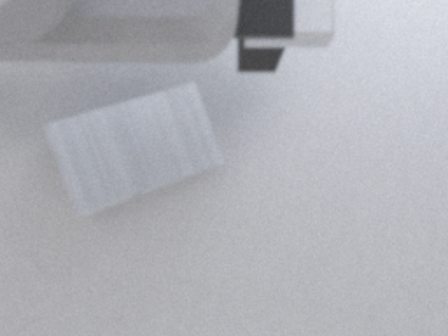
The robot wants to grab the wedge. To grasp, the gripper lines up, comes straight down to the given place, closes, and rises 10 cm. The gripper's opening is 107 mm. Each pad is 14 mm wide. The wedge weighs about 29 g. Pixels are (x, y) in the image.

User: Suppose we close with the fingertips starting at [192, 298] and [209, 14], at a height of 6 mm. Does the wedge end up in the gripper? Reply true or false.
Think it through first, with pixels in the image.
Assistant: Way in: clear.
The fingers overlap it by 7 mm from their tips.
They meet a corner or a slope.
That's too steep for friction to hold.
Answer: false
